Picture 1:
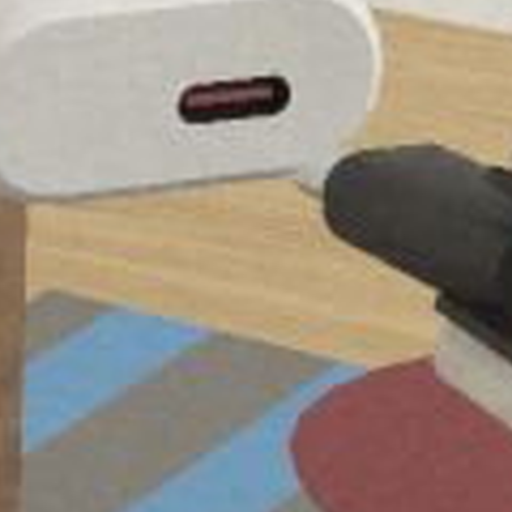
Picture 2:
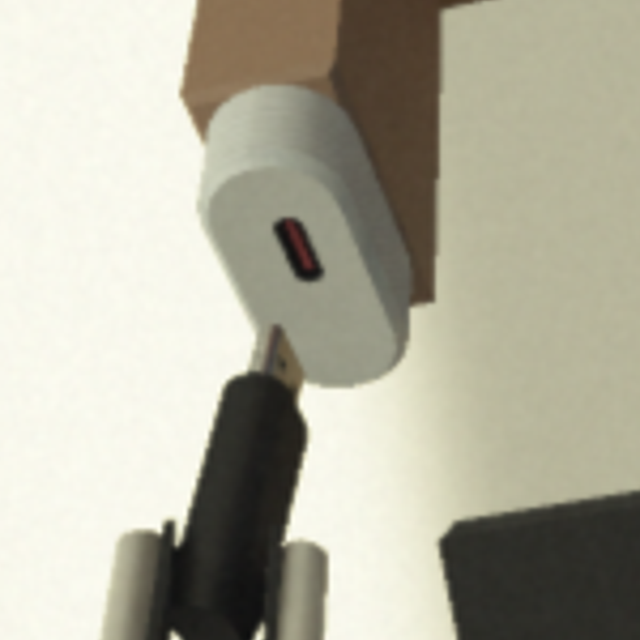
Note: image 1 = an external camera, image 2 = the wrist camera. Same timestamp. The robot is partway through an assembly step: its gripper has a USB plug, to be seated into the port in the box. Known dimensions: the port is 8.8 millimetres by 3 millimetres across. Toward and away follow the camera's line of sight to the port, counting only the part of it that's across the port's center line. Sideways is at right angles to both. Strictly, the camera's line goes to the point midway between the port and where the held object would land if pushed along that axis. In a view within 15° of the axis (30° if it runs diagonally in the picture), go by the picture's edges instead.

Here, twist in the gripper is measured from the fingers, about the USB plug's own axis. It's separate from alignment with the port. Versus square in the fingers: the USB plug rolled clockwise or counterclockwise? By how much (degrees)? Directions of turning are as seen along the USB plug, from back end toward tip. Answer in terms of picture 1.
21° counterclockwise
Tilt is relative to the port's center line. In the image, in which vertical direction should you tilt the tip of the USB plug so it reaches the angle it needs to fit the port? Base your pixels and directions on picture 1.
Up
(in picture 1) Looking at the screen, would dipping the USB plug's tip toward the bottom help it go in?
No
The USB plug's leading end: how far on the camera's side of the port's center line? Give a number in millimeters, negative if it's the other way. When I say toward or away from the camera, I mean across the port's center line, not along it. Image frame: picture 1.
-1.1
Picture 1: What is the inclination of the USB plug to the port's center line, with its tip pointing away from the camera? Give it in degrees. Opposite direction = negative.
+6
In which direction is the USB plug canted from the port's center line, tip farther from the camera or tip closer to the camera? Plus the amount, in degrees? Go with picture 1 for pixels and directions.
6° farther
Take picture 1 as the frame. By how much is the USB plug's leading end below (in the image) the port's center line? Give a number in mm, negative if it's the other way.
-0.9
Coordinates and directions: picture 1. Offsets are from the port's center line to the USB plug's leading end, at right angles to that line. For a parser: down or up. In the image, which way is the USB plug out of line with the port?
up
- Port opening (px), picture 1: (234,99)
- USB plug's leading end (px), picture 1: (348,170)
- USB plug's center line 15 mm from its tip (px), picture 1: (443,218)
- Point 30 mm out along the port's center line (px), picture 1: (427,247)
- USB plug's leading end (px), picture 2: (282,351)
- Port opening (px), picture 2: (298,250)
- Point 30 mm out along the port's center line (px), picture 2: (275,480)
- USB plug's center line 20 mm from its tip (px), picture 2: (237,524)
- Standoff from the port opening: 15.3 mm
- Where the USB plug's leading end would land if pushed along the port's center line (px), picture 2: (294,239)
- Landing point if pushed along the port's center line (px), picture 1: (252,98)
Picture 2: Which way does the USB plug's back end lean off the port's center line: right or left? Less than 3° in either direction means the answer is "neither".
Left
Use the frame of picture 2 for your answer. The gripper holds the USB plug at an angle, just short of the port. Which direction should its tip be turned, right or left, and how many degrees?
Left, 6 degrees
